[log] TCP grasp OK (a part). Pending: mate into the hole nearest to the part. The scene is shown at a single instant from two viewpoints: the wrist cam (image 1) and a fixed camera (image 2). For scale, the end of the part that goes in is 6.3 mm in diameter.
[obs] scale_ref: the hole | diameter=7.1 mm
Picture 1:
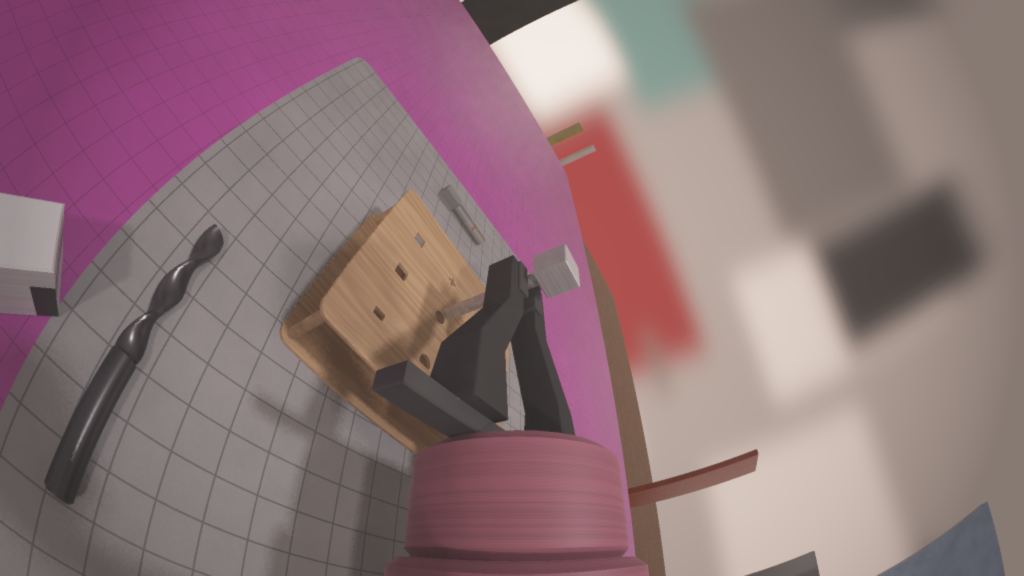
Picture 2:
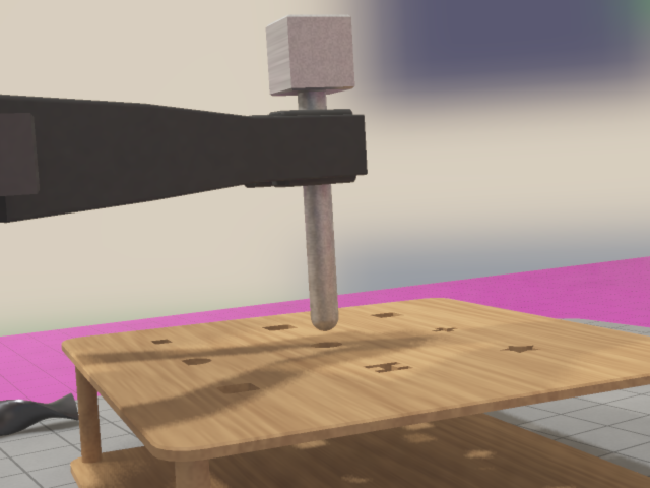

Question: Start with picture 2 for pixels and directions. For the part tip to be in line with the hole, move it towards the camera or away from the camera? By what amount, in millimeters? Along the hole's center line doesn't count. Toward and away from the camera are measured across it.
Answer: 0 mm
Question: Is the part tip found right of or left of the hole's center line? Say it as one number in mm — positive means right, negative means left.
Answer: 0
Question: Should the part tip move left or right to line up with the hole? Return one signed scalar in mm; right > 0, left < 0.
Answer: 0
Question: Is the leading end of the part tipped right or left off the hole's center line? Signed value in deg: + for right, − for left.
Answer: 0
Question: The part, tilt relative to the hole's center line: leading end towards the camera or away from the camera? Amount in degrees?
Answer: away, 1°
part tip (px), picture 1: (444, 315)
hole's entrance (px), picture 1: (439, 317)
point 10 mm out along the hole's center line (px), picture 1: (455, 310)
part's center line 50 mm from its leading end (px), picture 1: (535, 279)
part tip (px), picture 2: (325, 330)
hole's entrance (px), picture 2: (326, 344)
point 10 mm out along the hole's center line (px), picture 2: (324, 300)
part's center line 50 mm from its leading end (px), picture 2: (312, 104)
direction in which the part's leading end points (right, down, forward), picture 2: [0.06, 0.99, 0.09]
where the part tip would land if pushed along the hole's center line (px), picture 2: (326, 344)
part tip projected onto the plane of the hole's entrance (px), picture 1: (439, 317)
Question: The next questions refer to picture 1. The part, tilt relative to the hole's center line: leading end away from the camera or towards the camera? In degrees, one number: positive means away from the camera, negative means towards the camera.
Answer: 0
